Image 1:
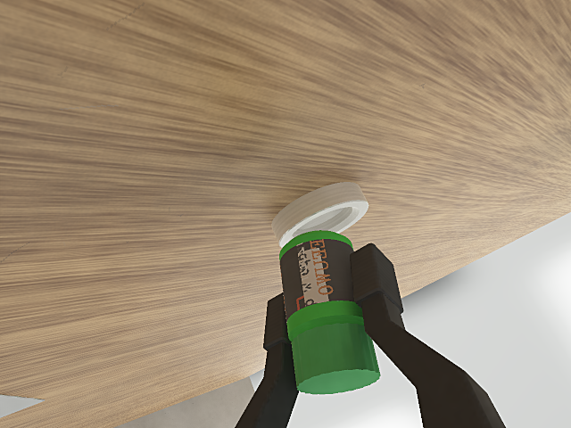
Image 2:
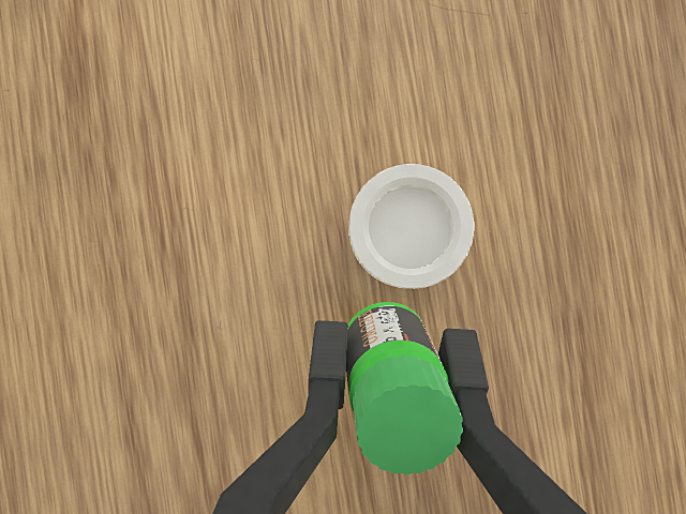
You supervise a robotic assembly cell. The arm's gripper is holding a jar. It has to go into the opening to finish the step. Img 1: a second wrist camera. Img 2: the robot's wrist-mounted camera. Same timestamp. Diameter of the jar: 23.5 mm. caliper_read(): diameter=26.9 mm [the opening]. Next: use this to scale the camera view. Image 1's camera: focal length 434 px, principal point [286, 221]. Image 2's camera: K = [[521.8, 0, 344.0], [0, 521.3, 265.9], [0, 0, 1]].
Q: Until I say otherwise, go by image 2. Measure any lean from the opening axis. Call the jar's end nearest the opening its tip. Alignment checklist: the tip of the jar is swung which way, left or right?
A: left
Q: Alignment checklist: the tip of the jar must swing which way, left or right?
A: right
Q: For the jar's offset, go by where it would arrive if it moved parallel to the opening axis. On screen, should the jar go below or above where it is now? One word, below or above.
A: above
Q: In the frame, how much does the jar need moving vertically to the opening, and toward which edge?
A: 33 mm, toward the top edge
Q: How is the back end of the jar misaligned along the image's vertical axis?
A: Tilted down
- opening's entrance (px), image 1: [324, 226]
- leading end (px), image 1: [314, 247]
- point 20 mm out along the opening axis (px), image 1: [345, 271]
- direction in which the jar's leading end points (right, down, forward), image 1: [-0.11, -0.81, 0.58]
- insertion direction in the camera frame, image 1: [-0.38, -0.86, 0.33]
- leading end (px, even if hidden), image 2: [384, 337]
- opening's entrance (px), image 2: [411, 226]
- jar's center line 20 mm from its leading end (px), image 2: [394, 374]
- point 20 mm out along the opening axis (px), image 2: [420, 218]
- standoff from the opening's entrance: 15 mm
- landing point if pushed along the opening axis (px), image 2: [380, 332]
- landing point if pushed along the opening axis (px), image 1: [296, 207]
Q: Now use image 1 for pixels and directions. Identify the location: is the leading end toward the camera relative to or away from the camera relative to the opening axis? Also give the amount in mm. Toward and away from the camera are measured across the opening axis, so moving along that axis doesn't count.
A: 34 mm toward
